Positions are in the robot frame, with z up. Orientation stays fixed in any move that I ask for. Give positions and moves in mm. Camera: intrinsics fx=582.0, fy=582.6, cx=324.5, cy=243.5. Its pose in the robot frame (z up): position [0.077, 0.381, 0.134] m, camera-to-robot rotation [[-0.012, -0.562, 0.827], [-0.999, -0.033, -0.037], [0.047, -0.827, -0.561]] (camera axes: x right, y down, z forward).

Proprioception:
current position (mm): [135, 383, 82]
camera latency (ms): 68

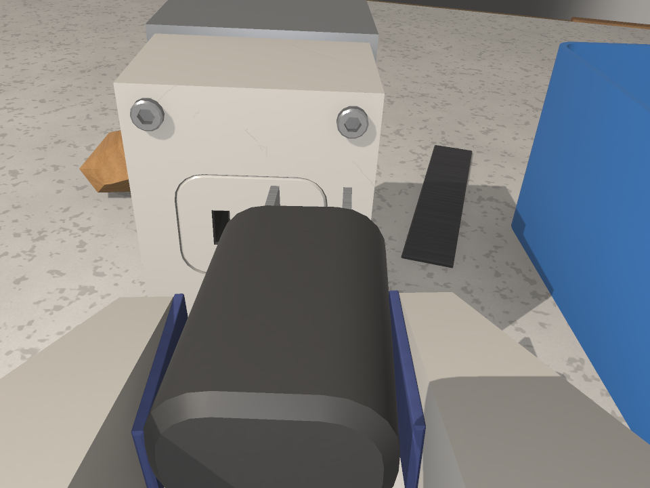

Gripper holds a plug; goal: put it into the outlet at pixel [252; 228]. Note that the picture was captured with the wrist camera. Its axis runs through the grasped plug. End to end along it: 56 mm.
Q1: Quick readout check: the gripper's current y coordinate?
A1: 383

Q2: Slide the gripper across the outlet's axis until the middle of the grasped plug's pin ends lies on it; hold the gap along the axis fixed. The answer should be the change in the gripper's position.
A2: [0, 12, -14]

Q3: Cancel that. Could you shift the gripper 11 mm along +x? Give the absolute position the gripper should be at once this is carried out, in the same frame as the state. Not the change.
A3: [146, 383, 82]

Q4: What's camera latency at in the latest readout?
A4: 68 ms
